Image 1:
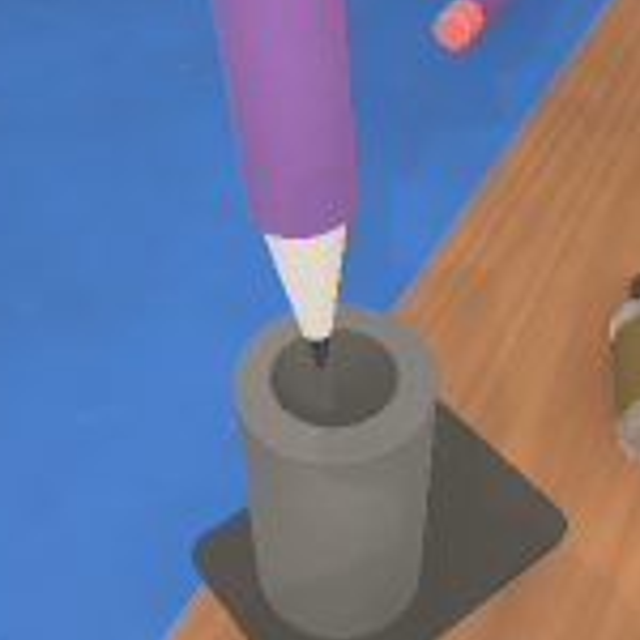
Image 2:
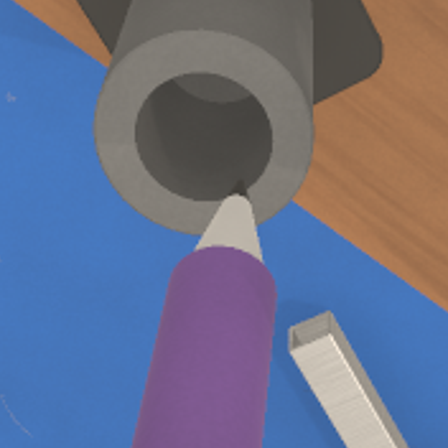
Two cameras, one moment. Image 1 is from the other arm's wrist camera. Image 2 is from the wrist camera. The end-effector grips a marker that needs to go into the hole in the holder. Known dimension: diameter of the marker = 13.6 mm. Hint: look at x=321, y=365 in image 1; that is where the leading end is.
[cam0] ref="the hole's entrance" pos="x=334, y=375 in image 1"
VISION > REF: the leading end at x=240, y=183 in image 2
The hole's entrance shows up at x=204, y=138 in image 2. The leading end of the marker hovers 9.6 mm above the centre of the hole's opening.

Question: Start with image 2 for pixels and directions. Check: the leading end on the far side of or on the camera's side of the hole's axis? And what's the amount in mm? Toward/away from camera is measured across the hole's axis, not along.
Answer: Far side, 2 mm

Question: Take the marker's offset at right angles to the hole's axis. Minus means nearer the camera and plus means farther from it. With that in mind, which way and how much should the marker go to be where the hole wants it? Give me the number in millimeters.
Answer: -2 mm

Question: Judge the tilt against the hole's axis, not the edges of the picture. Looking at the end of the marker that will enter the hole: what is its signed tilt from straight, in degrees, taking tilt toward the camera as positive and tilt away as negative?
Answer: 3°

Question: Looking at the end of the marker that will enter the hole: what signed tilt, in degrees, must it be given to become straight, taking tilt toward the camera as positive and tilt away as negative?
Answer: -3°

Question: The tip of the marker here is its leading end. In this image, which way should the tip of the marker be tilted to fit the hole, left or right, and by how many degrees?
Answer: Left, 2 degrees

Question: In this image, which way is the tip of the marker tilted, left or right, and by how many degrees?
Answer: Right, 2 degrees
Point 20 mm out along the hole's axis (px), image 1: x=331, y=284
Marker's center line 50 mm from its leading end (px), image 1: x=284, y=53
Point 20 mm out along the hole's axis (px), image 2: x=194, y=197
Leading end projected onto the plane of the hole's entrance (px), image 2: x=243, y=156
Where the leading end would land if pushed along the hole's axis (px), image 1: x=323, y=406

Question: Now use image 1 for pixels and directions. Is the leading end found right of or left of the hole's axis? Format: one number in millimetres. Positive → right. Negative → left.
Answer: -2

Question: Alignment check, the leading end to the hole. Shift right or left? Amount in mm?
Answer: Right, 2 mm
